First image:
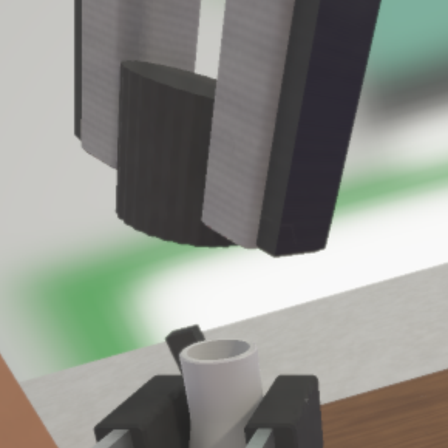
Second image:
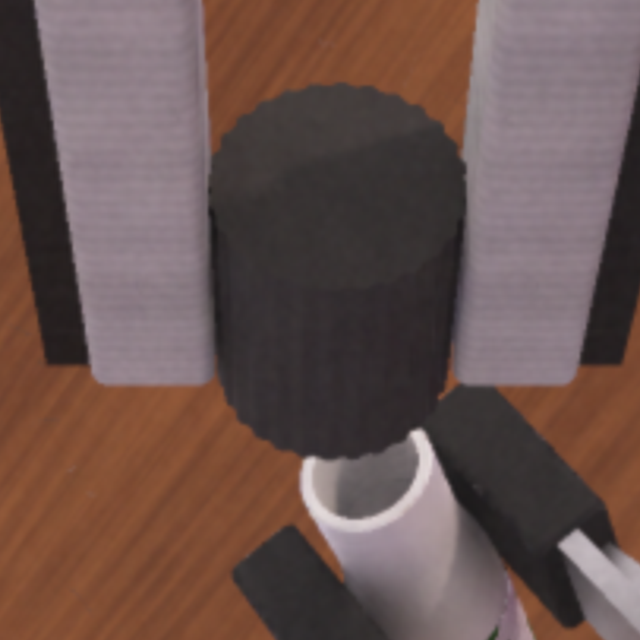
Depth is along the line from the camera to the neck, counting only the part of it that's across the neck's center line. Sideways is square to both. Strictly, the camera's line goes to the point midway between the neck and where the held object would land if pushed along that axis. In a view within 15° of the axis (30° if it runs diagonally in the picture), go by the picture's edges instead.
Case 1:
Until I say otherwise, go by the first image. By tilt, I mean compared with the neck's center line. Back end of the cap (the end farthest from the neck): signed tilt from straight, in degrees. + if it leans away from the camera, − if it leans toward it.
-13°

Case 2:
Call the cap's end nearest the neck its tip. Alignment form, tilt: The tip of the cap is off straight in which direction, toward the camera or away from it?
The tip is off straight by 13° away from the camera.

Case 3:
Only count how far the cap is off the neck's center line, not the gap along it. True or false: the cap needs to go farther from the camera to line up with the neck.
True

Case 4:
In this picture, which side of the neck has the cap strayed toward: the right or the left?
It has strayed toward the left.

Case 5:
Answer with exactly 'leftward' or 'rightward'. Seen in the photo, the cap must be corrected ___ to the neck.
rightward

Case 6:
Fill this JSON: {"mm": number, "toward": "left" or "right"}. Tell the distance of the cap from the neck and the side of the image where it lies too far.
{"mm": 1.8, "toward": "left"}

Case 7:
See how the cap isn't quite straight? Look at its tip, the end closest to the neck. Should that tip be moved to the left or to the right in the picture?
Right

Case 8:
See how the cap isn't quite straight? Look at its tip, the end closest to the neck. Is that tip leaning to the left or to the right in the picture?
Left

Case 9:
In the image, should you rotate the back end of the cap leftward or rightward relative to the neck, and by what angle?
Leftward, 13°
